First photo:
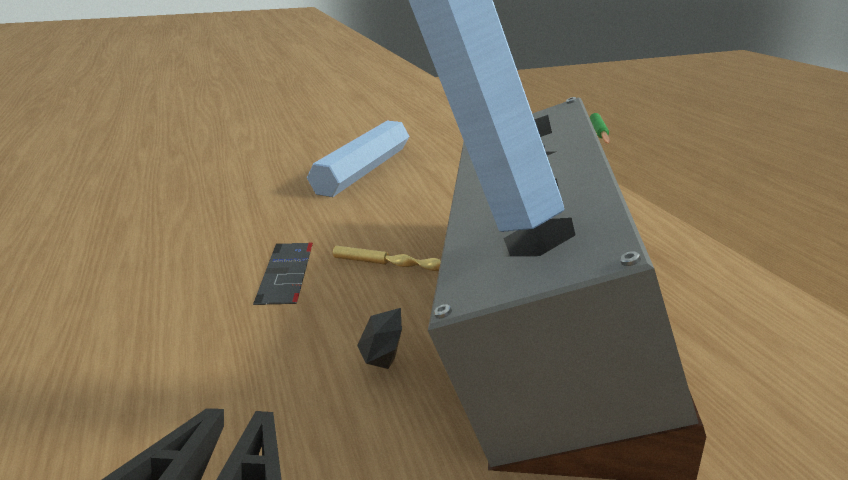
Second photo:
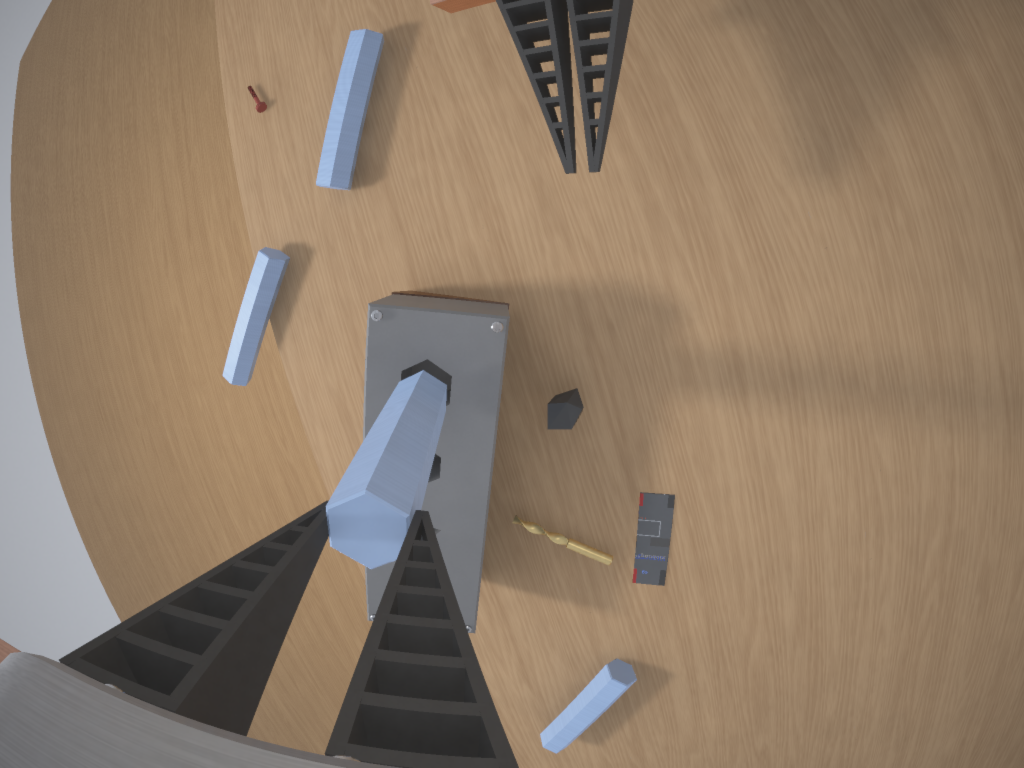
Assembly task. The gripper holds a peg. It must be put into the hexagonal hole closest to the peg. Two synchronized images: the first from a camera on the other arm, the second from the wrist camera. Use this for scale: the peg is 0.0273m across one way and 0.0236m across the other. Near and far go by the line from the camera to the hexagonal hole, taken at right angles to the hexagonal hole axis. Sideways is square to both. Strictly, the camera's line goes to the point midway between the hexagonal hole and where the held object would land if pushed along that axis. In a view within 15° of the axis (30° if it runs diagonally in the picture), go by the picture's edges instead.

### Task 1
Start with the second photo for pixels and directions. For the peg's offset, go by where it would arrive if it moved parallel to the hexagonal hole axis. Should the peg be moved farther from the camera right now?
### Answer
No

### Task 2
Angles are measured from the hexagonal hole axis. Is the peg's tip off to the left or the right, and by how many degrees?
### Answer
The left, 2°

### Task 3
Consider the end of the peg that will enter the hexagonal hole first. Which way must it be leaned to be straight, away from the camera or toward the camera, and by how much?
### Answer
Away from the camera, 2°

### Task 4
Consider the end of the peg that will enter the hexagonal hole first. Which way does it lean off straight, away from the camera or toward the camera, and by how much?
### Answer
Toward the camera, 2°

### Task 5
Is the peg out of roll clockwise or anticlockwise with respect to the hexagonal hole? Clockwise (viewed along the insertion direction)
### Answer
Anticlockwise
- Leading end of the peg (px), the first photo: [531, 215]
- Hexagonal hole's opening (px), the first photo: [537, 236]
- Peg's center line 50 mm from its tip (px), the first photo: [482, 82]
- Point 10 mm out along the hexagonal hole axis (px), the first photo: [529, 212]
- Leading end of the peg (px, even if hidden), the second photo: [422, 396]
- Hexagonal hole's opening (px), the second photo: [425, 387]
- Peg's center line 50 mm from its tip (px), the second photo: [406, 436]
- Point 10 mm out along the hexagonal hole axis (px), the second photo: [422, 393]
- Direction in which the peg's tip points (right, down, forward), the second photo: [-0.03, -0.29, 0.96]
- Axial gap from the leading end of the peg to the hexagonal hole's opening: 8 mm
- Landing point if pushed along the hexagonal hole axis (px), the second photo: [425, 391]
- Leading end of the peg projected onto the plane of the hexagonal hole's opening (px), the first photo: [537, 234]
